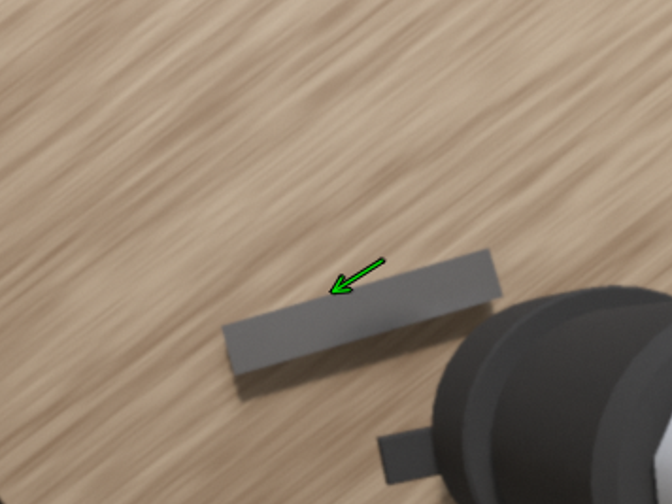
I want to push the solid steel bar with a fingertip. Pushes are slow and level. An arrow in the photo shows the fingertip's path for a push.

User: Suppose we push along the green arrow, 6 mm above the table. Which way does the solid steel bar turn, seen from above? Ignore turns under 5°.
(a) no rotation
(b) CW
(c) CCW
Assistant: a
